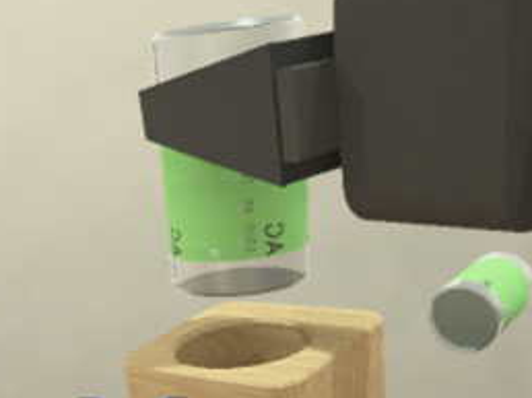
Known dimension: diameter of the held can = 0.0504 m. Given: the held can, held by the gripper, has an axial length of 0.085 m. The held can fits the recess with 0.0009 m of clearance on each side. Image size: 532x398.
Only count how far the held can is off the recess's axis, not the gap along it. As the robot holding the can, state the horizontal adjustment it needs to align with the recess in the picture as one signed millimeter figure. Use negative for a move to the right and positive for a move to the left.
+2.2 mm
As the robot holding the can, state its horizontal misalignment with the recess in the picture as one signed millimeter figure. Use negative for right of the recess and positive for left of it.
-2.2 mm
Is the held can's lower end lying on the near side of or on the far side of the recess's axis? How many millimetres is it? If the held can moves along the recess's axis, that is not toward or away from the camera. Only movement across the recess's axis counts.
Unclear from this view: somewhere between 1.0 mm to the near side and 9.0 mm to the far side. A closer look or another angle would help.
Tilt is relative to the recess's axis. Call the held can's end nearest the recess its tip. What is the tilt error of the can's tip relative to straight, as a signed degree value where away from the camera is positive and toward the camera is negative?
-2.2°
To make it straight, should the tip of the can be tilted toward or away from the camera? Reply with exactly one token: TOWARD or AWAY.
AWAY
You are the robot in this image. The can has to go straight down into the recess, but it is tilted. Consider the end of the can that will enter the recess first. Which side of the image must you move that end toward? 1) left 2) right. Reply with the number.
2
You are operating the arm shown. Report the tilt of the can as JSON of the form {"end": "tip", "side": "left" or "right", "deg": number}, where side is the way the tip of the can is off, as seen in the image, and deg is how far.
{"end": "tip", "side": "left", "deg": 2.8}
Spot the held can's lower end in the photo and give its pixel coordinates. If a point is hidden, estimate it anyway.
(240, 280)
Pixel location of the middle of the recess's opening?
(241, 341)
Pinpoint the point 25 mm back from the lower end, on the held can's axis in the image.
(236, 212)
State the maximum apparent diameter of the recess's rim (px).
137
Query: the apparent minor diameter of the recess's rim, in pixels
46
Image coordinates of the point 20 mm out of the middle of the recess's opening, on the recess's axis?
(235, 290)
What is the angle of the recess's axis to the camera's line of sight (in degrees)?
70.4
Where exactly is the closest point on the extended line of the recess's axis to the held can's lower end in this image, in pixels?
(234, 282)
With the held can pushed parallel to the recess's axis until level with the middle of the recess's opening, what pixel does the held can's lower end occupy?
(246, 339)
